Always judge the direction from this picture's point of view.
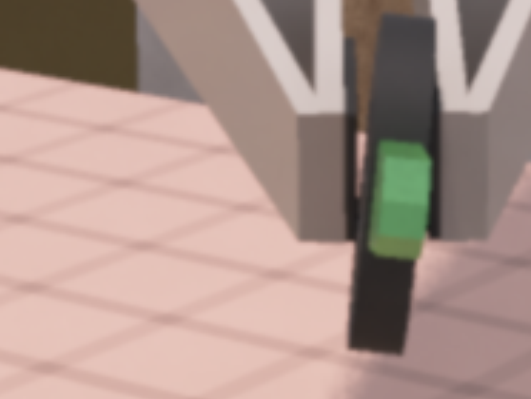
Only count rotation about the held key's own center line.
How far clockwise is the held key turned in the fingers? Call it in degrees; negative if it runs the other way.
7
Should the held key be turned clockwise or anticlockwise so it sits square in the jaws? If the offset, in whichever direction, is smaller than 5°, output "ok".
Anticlockwise
